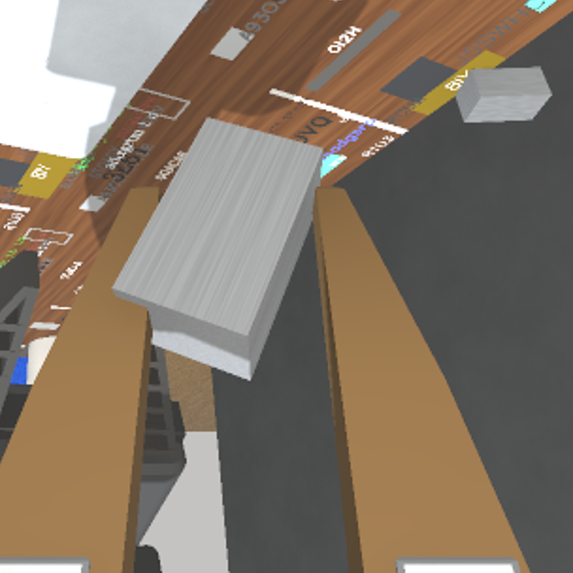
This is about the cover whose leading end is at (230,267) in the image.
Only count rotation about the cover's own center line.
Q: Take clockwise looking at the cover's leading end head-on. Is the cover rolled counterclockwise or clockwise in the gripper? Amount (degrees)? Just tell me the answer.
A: Counterclockwise, 22°
